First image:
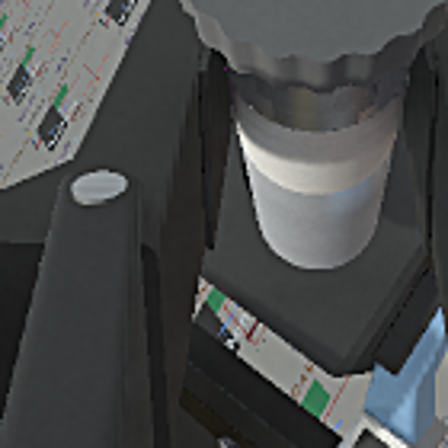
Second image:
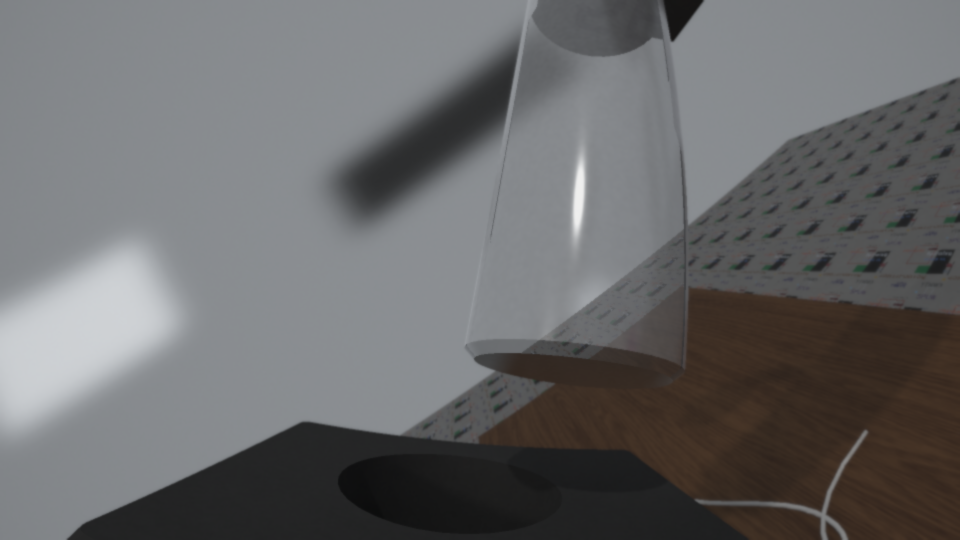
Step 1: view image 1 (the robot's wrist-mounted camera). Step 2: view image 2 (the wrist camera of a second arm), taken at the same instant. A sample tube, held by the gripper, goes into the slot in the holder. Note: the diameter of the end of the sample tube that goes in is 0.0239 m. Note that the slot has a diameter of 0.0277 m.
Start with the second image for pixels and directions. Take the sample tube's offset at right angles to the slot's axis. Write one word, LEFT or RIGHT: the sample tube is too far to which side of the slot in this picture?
RIGHT
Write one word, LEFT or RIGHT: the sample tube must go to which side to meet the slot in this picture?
LEFT
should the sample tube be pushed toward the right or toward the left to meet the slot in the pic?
toward the left
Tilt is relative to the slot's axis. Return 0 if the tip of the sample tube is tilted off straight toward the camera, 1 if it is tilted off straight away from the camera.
0
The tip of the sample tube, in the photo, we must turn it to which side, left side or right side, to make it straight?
right
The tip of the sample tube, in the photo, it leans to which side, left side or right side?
left
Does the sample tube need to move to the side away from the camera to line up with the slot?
Yes
